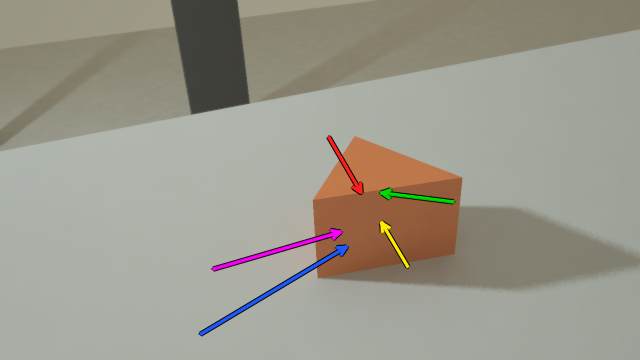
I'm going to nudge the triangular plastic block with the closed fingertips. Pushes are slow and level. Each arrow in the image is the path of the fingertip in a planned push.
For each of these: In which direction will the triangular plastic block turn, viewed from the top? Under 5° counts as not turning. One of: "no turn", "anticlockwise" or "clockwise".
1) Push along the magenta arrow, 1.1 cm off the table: anticlockwise
